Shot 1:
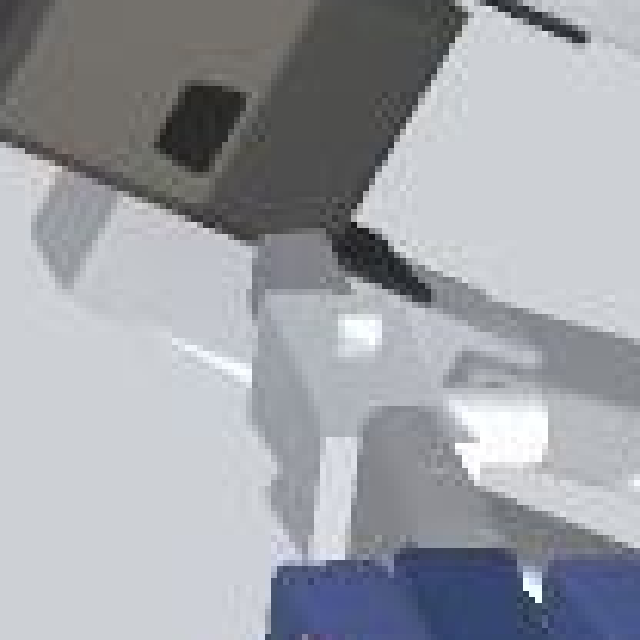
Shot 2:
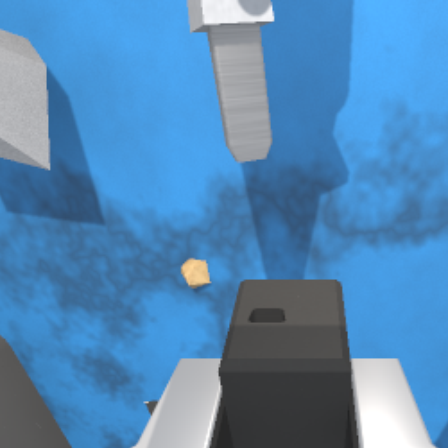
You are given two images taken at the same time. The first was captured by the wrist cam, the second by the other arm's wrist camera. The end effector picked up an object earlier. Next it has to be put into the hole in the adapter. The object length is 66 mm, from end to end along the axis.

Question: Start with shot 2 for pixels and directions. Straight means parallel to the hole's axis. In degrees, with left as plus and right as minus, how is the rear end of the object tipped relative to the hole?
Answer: +3°
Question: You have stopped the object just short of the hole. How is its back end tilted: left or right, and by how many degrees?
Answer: Left, 3°
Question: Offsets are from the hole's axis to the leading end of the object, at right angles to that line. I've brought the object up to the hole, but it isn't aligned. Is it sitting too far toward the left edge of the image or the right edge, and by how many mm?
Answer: The left edge, 1 mm
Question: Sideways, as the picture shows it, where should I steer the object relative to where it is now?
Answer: Further right
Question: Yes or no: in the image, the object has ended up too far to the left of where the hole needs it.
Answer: Yes
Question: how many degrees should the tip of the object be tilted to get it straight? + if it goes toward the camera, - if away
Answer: -6°
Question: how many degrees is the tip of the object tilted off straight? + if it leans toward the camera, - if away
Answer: +6°
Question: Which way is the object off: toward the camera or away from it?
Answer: Away from the camera, 2 mm.
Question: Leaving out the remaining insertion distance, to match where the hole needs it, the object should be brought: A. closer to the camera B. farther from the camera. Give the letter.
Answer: A
